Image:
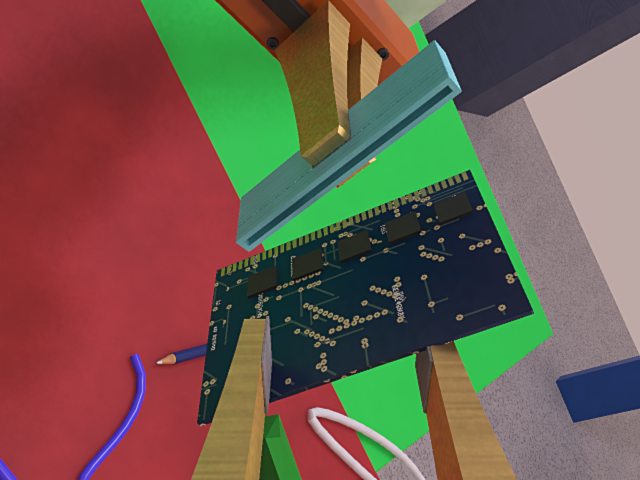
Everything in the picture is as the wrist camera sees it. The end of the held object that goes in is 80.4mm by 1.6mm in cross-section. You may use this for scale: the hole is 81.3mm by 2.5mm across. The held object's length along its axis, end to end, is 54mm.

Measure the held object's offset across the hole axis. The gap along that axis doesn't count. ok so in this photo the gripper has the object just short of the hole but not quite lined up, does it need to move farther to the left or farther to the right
farther to the right

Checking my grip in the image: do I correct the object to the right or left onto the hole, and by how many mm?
Right, 1 mm

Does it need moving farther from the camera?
No.

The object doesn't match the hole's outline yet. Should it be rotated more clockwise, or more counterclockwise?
It should be rotated more counterclockwise.

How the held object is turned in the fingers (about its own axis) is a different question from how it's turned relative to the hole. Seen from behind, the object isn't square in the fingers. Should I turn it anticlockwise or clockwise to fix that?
clockwise

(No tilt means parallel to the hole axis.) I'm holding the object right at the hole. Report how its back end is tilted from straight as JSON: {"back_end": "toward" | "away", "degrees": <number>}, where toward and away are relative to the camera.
{"back_end": "toward", "degrees": 3}

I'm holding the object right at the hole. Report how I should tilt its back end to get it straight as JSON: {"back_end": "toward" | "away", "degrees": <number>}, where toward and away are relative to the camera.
{"back_end": "away", "degrees": 3}

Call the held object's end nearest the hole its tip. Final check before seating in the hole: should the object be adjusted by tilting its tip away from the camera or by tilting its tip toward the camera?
It should be adjusted by tilting its tip 3° toward the camera.
